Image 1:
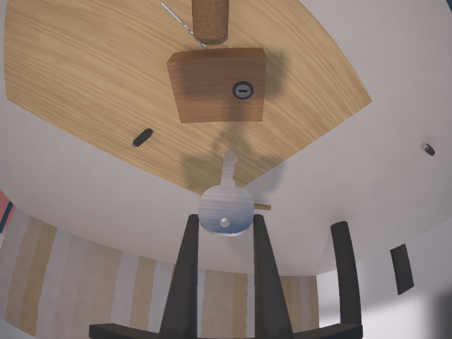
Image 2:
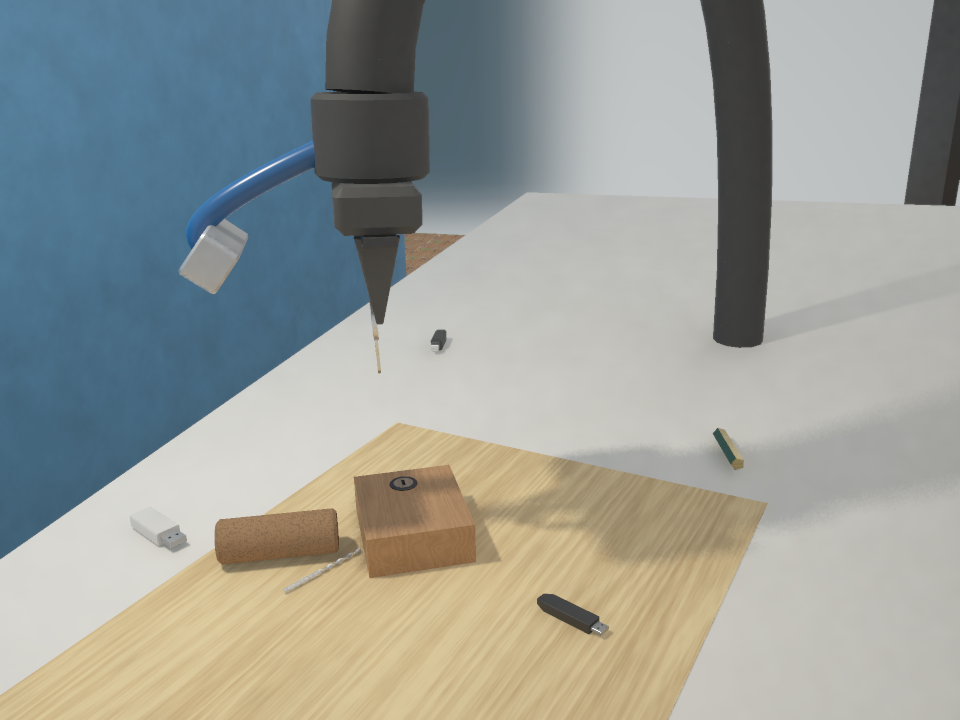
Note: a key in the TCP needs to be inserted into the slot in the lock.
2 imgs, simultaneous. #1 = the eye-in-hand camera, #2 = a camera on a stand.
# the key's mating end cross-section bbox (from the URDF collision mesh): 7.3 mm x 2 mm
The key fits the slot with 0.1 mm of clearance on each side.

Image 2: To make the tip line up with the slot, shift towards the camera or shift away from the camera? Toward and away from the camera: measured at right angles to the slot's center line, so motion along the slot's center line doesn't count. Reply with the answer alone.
Away
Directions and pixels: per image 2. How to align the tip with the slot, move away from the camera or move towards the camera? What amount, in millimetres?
Away, 9.2 mm
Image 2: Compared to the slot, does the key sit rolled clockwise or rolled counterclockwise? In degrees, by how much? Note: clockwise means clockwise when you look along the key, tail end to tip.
Hard to tell from this view: somewhere between 28 deg clockwise and 1 deg counterclockwise. A closer look or another angle would help.
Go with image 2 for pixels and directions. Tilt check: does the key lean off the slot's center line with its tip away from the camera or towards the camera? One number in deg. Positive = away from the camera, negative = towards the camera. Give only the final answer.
+3
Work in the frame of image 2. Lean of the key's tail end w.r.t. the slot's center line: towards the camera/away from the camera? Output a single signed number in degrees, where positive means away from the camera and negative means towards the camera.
-3
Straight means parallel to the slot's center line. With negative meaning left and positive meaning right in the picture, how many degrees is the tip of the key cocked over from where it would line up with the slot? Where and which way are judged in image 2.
2°
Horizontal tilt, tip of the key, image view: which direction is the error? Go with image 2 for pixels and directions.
Right
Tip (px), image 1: (231, 151)
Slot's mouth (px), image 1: (243, 91)
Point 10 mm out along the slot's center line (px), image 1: (243, 96)
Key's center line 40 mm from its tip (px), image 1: (225, 220)
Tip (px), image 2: (379, 372)
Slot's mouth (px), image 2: (403, 482)
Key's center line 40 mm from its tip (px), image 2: (373, 313)
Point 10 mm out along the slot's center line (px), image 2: (402, 469)
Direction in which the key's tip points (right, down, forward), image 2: [0.05, 0.91, 0.40]
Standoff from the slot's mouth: 84.1 mm
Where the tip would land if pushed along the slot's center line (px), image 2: (387, 490)
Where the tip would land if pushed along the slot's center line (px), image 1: (233, 79)
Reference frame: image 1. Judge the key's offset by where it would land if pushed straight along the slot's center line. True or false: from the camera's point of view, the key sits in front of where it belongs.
True
